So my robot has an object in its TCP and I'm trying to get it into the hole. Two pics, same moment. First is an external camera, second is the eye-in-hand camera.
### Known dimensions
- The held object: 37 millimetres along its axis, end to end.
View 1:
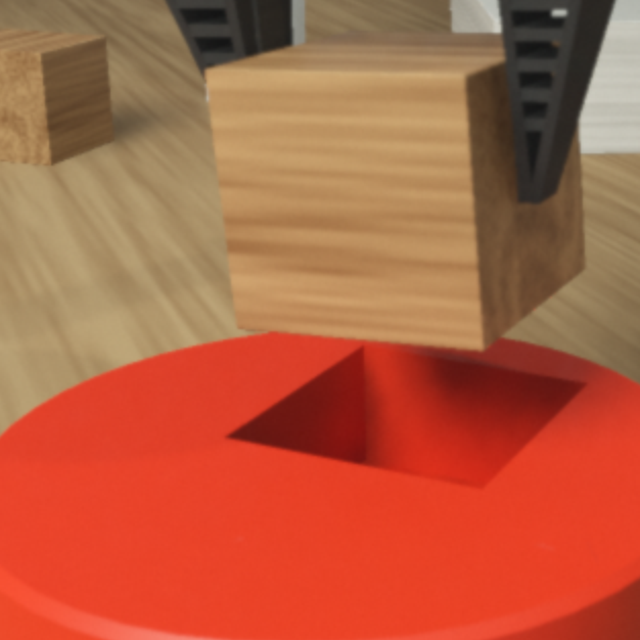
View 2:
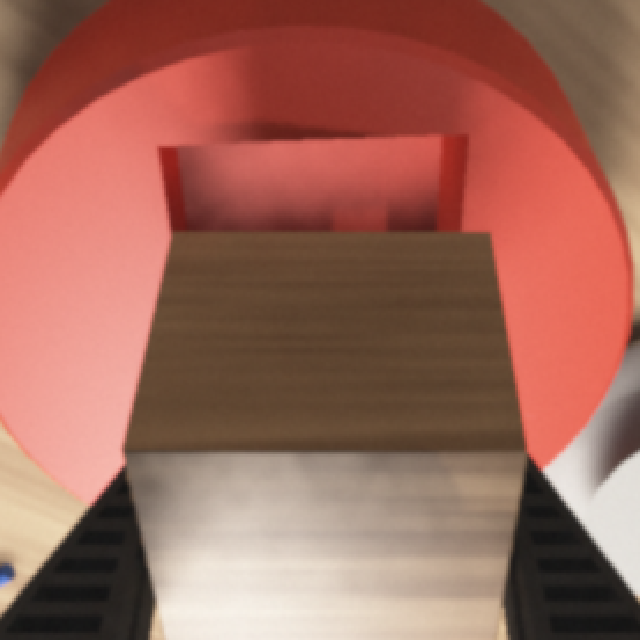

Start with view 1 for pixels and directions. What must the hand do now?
Swing the object's back end 4° to the right, pivoting on its leading end. Then push it straight in.
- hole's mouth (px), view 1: (416,408)
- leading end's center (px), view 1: (420,298)
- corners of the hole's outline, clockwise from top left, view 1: (223,437), (363,344), (588,383), (482,489)
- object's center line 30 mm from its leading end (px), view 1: (403,96)
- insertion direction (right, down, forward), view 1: [-0.04, 0.95, 0.32]
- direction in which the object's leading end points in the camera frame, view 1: [0.03, 0.95, 0.31]
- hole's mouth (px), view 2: (318,269)
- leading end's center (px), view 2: (333,352)
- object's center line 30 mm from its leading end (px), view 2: (329,529)
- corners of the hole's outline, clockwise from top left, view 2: (157,146), (469,134), (449,369), (191,382)
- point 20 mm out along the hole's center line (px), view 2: (325,359)
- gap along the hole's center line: 18 mm
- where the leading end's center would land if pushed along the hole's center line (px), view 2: (326,271)
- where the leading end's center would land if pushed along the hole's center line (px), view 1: (421,411)

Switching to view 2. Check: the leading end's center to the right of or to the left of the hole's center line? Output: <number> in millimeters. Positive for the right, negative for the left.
1

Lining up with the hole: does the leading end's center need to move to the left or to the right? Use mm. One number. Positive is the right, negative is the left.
-1
